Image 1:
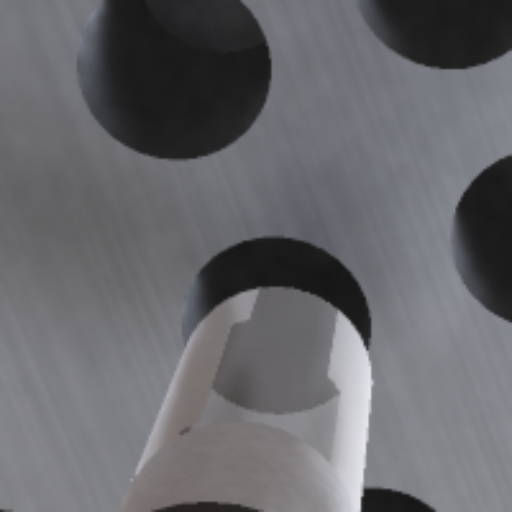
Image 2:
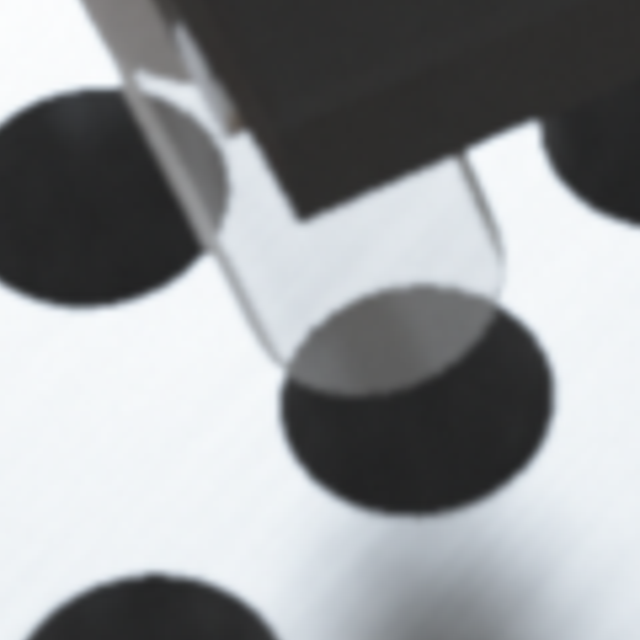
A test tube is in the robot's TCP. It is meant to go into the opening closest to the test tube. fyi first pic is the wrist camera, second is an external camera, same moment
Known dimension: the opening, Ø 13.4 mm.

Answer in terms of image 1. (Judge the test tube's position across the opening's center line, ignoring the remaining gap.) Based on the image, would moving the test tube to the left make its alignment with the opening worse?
No
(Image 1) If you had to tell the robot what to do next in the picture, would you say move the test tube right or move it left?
I'd say move it left.
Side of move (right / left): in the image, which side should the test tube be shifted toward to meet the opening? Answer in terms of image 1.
Left
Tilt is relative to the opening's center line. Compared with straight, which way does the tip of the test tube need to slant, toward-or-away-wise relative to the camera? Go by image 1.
Toward the camera
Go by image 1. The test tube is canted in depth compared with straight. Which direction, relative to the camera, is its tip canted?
Away from the camera
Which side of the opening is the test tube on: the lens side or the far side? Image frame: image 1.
the lens side
